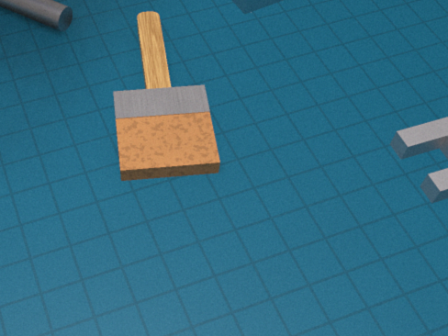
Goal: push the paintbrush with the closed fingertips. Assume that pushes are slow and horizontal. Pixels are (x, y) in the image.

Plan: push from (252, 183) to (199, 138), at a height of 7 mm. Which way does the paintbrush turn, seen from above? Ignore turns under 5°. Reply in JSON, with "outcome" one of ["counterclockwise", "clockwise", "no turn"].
{"outcome": "clockwise"}
